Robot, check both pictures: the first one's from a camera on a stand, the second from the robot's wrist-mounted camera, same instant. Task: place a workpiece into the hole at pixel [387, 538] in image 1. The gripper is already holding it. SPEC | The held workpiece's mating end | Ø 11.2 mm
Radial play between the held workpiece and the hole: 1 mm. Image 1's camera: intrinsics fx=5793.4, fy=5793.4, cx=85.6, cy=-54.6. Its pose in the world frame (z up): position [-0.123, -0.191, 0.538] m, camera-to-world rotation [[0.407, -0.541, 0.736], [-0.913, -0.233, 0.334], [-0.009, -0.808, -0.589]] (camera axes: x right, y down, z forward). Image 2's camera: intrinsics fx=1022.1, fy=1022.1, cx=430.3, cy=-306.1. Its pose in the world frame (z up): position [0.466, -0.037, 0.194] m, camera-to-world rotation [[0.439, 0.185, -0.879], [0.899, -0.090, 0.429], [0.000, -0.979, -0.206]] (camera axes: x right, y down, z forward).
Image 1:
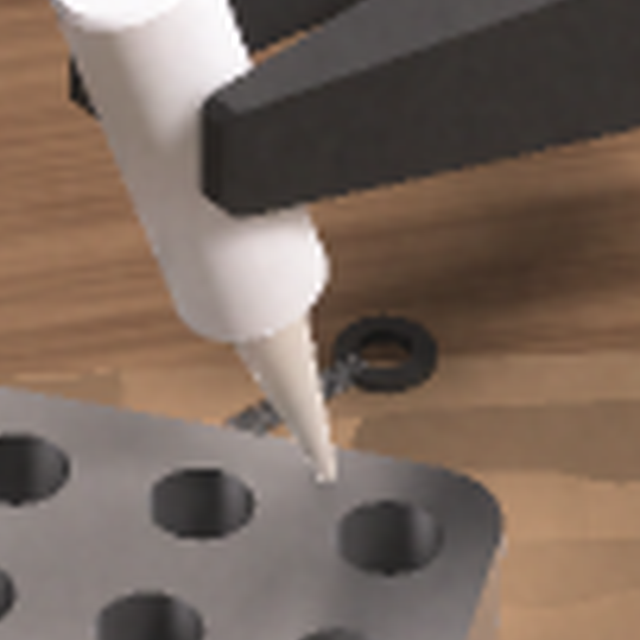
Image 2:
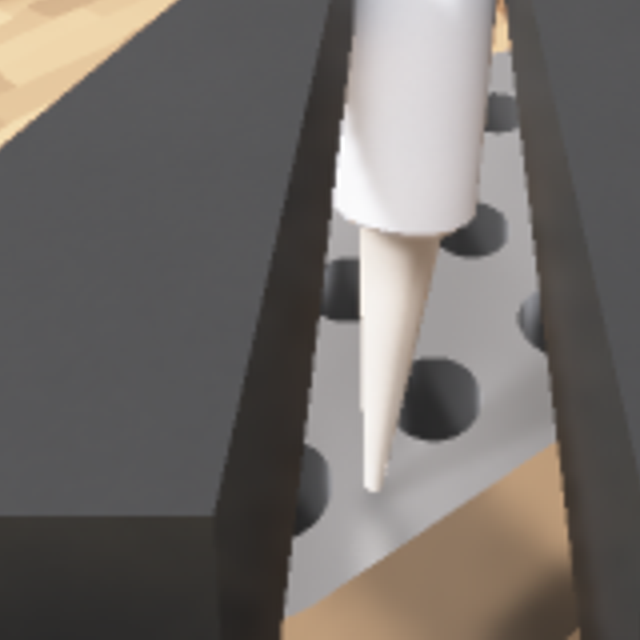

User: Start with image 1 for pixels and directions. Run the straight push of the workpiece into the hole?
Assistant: No. Tilt the workpiece's top 16° right and 7° away from the camera, pivoting on its leading end. Move the workpiece 7 mm right and 9 mm towards the camera. Then guide it straight in.
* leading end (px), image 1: x=327, y=474
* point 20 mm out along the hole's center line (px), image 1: x=391, y=411
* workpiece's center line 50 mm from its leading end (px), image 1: x=214, y=190
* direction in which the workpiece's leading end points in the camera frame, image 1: [0.29, 0.71, 0.64]
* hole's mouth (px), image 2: x=279, y=488
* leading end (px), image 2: x=373, y=484
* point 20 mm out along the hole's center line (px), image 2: x=274, y=353
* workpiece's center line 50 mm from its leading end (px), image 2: x=417, y=72
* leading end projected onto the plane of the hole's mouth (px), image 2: x=373, y=495
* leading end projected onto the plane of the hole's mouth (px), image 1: x=327, y=485
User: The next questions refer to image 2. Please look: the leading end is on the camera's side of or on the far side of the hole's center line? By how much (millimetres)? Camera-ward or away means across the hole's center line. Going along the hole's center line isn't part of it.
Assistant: camera's side, 2 mm
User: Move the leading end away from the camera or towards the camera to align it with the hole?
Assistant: away
